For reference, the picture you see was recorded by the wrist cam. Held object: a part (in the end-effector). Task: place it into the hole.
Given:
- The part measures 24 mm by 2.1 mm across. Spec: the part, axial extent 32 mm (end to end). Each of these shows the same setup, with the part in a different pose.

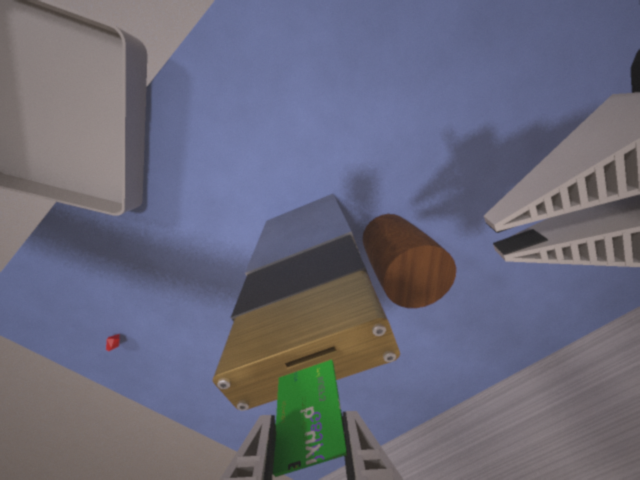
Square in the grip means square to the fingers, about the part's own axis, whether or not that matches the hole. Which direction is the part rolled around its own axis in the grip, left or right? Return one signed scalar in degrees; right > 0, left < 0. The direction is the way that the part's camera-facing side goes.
-22

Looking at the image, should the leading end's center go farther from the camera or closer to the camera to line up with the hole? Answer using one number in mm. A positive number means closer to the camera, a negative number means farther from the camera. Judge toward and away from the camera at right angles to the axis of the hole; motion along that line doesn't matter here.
-5.2

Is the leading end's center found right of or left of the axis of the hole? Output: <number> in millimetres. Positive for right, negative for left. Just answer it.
-2.0

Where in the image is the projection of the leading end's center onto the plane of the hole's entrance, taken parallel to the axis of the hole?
x=305, y=349

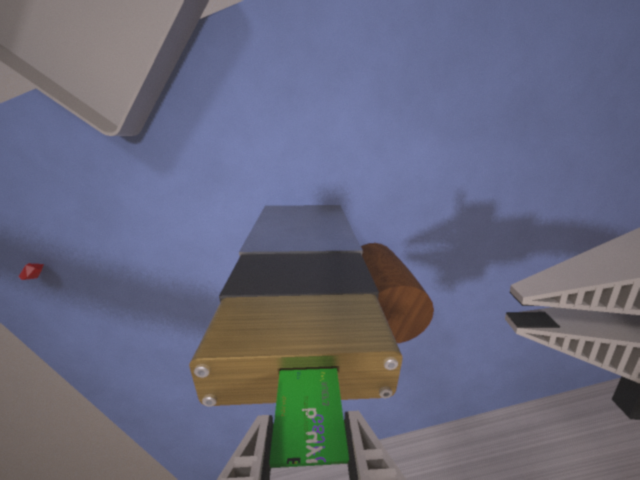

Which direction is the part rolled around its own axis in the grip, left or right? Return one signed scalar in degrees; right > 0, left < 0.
0

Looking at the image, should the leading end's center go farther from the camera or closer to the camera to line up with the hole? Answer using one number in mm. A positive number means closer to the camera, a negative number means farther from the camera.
0.0

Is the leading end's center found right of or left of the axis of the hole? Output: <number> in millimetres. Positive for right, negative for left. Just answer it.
-0.1

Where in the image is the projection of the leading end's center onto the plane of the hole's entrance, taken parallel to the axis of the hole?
x=308, y=370

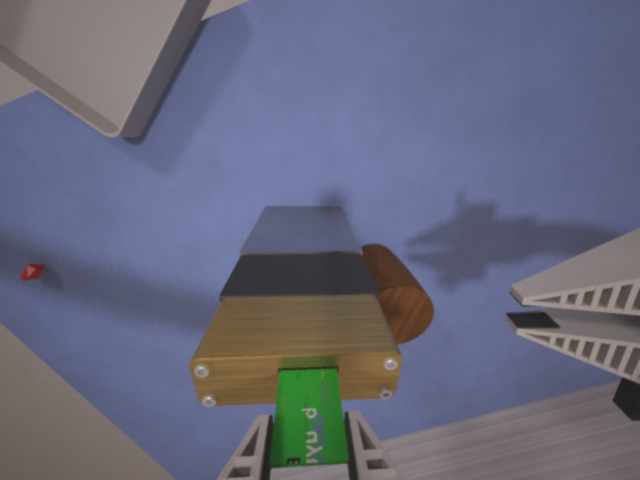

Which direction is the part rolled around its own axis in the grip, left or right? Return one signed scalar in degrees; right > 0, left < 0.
0

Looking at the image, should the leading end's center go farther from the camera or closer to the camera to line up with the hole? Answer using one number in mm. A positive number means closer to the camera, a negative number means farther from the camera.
0.0

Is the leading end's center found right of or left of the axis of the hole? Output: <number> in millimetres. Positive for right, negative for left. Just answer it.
0.0

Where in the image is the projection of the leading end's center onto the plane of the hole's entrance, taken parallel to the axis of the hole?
x=308, y=370

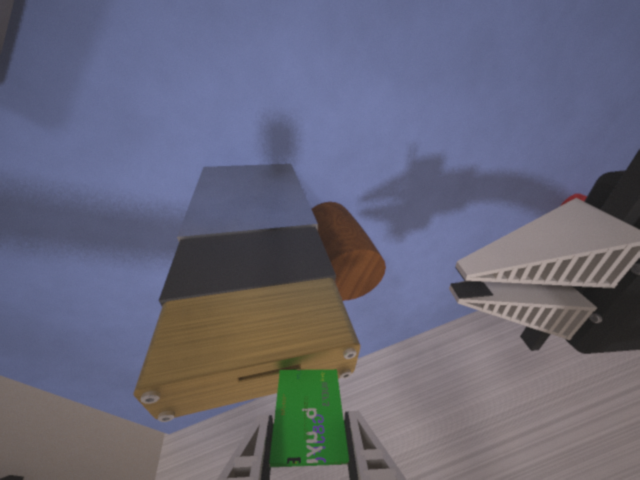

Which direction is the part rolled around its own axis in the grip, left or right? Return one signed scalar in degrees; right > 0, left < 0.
2

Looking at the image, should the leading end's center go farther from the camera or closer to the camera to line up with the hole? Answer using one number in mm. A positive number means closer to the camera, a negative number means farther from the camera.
0.5

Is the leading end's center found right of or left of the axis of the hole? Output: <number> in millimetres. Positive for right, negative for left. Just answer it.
15.8

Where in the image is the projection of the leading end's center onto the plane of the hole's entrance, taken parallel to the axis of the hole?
x=307, y=364

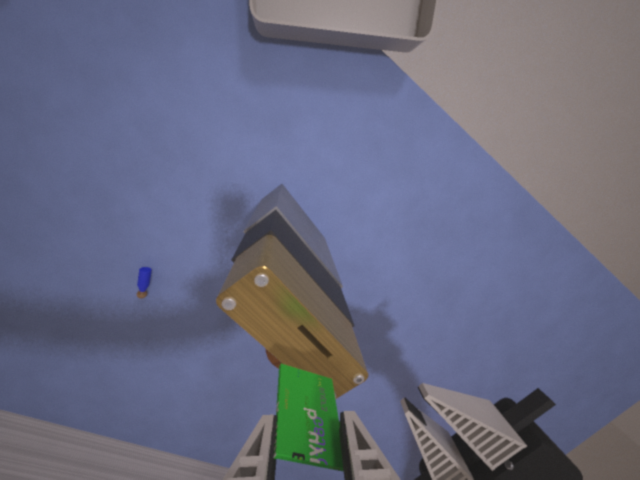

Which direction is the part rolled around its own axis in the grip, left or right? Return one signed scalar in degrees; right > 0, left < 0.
27

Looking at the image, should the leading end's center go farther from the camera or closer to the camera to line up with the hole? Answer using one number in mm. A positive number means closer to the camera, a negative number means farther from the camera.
-0.6

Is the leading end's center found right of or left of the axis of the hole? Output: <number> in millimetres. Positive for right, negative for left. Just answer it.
-5.4

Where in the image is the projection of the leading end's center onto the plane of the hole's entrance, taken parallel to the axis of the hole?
x=304, y=343

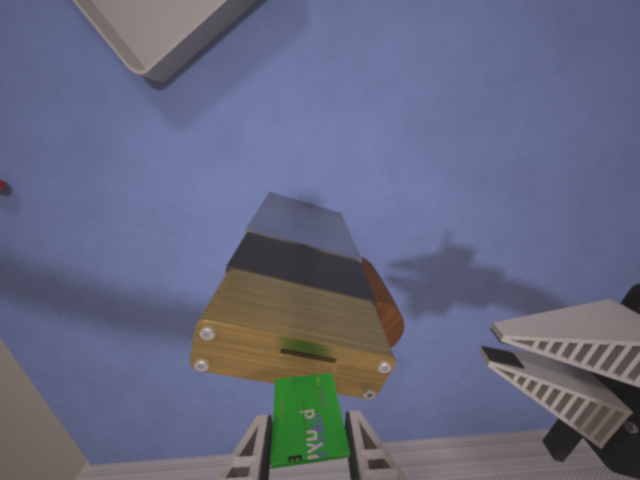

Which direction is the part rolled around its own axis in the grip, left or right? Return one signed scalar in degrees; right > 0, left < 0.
0

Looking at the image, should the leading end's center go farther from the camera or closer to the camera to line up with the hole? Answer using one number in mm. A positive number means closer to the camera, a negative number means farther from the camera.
5.9

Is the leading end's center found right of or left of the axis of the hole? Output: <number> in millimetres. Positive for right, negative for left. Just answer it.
-2.0

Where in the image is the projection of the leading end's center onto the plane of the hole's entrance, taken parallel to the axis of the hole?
x=304, y=366

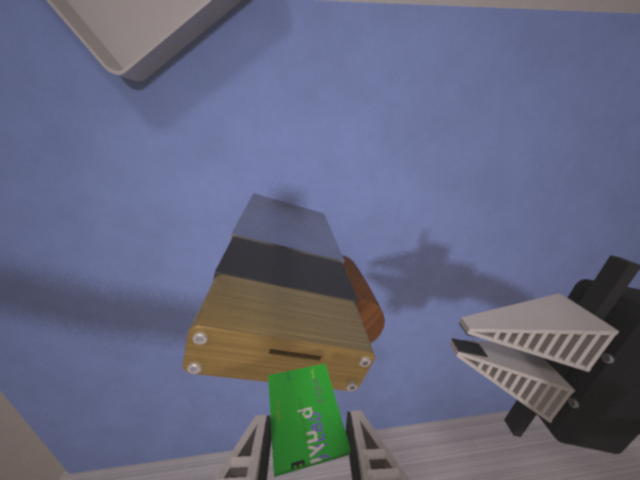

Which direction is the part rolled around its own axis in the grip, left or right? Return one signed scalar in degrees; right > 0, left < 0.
0

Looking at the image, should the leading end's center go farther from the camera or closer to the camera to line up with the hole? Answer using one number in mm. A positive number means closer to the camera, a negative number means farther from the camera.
-5.6

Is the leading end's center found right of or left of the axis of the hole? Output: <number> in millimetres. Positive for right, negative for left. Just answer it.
0.4

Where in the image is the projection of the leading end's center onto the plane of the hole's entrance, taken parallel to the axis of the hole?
x=296, y=346

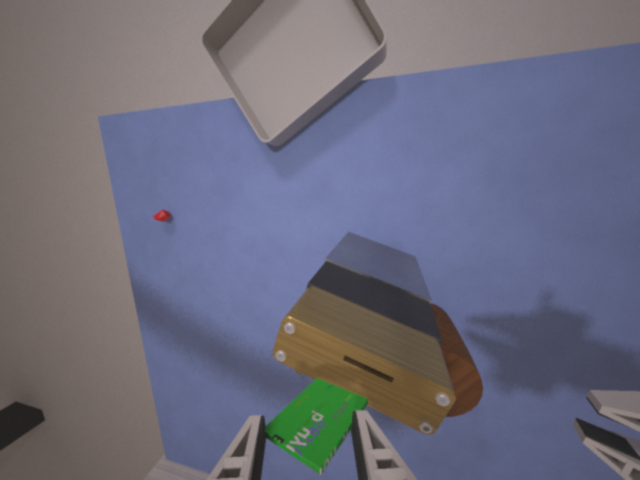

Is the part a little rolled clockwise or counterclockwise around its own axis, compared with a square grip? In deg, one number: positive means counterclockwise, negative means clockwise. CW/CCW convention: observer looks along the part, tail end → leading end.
3

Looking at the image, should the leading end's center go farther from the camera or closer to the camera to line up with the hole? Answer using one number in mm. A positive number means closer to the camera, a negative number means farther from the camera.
-4.4

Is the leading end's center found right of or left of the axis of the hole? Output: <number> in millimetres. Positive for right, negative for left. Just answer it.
-10.0

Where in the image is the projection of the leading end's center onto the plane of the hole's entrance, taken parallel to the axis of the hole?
x=348, y=356
